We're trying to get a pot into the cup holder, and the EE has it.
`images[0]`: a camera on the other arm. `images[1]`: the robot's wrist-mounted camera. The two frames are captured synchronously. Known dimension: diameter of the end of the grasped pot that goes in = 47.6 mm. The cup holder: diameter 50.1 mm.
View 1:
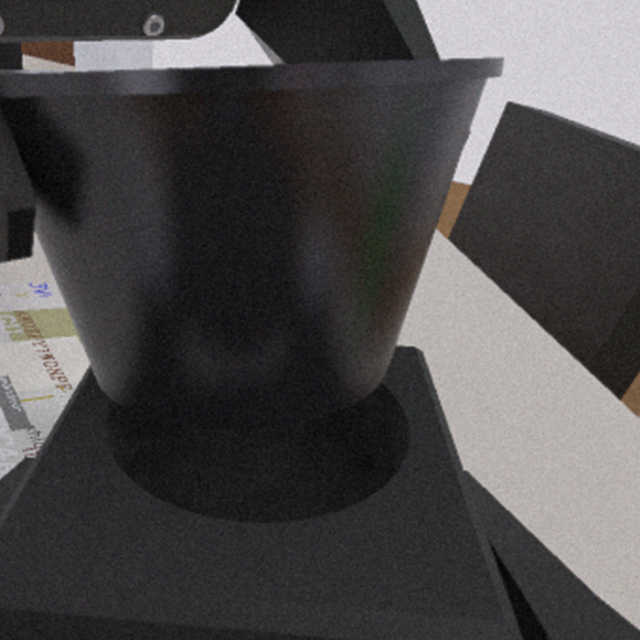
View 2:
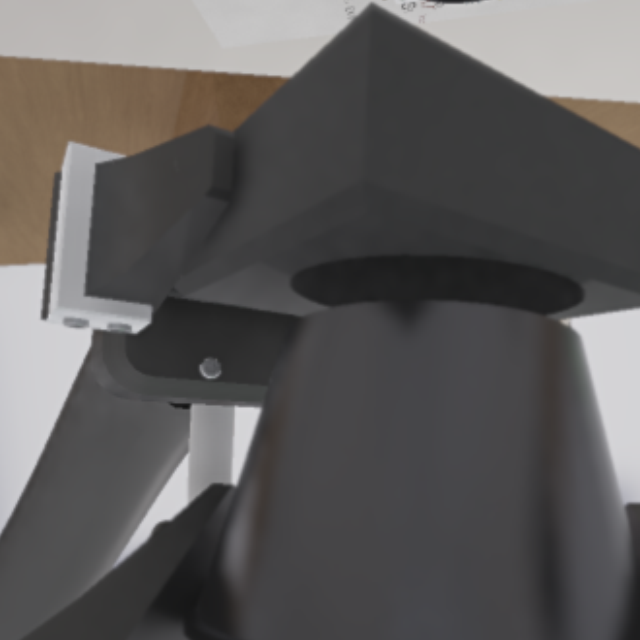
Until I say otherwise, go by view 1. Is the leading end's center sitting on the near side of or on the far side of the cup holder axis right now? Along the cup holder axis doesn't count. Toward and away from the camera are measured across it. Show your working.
View 1: leading end at [241, 352], cup holder at [256, 412]
View 2: leading end at [433, 345], cup holder at [436, 296]
Let g be the gap along the axis, d the offset away from view 1's camera, and s the offset to the right in view 1
s ≈ -2.9 mm
In view 1 it looks 9.7 mm out along the axis: 0.81 g + 0.58 d + 0.01 s = 9.7
In view 2 it looks 8.0 mm out along the axis: 0.98 g - 0.18 d + 0.13 s = 8.0
Solving: g = 9.3 mm, d = 3.8 mm
Final answer: Far side
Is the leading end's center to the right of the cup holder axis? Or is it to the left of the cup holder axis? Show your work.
Leading end at [241, 352], cup holder at [256, 412]
Gap along the axis ≈ 9.2 mm
Pushed straight in, it lands at [240, 399]
Its miss has a component of 17.1 px left
Scale that way ≈ 5.87 px/mm
Offset = 17.1 / 5.87 = 2.9 mm
Final answer: Left
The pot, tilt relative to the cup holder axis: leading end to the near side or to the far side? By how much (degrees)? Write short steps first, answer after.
If it were straight, the pot would be seen about 60° from end-on
It's seen about 65° from end-on
Its tail end leans 65 - 60 = 5° to the far side, so its leading end points to the near side
Final answer: 5° to the near side
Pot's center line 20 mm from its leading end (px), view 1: [237, 233]
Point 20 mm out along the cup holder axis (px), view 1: [260, 304]
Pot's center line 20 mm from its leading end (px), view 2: [429, 468]
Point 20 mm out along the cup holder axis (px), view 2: [431, 411]
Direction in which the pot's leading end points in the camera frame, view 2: [0.04, -0.98, 0.18]
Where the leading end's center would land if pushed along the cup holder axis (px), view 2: [436, 289]
